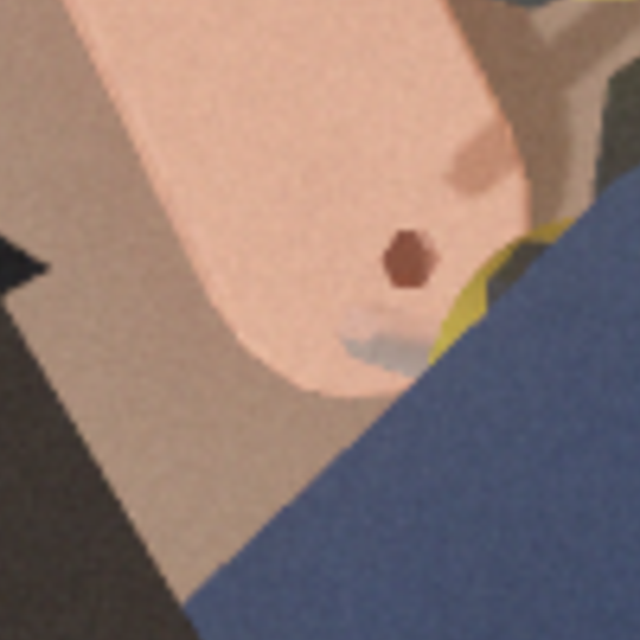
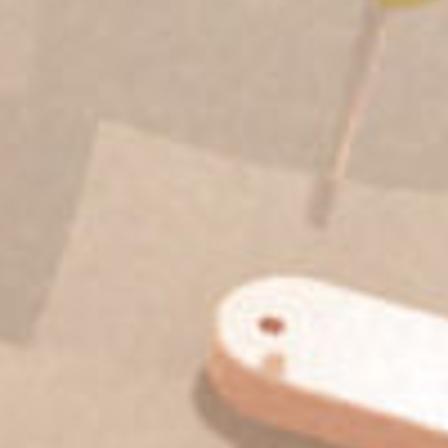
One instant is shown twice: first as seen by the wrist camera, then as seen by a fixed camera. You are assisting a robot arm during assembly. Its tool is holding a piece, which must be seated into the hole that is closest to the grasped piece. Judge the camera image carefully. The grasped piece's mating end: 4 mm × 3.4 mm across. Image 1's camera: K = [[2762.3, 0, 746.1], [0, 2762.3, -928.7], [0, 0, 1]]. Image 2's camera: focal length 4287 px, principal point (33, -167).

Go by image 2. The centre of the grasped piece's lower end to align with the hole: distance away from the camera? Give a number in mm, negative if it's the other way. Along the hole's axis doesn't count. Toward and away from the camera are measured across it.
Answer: -6.9
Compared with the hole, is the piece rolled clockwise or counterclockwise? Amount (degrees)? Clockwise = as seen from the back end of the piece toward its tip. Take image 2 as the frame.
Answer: Unclear from this view: probably between 23° clockwise and 7° counterclockwise. A closer look or another angle would help.
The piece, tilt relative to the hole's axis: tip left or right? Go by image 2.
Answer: left
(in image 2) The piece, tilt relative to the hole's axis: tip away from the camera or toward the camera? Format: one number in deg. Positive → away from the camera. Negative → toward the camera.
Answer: 4
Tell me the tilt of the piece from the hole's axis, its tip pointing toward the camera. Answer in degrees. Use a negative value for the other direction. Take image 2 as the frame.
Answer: -4
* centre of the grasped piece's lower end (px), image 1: (362, 329)
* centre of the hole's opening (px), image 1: (410, 258)
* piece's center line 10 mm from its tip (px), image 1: (398, 340)
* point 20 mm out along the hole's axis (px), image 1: (489, 310)
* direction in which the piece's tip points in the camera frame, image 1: [-0.36, 0.32, 0.87]
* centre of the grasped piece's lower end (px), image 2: (315, 221)
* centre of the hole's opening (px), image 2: (271, 325)
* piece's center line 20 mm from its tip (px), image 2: (345, 123)
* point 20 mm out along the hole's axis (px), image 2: (286, 221)
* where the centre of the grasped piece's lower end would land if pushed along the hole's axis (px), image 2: (303, 300)
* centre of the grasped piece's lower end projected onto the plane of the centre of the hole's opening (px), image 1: (309, 287)
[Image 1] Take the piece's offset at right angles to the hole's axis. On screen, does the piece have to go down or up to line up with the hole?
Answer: Up
